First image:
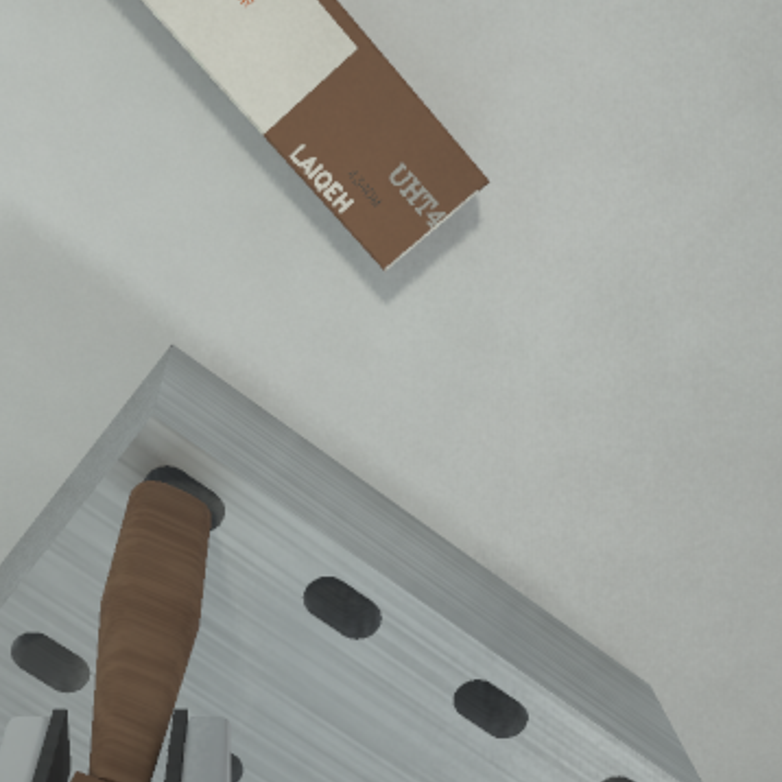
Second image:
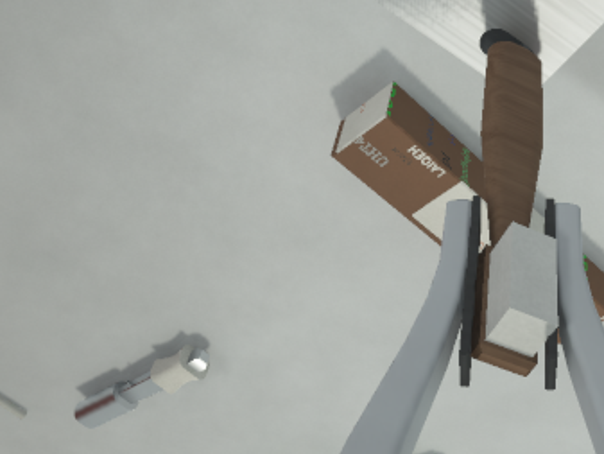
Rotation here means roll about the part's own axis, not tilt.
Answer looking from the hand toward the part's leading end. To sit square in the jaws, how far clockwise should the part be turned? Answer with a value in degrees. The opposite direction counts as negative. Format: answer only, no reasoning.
-26.0
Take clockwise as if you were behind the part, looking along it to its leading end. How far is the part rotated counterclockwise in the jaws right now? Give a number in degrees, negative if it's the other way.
-26.0
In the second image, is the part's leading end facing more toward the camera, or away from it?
away
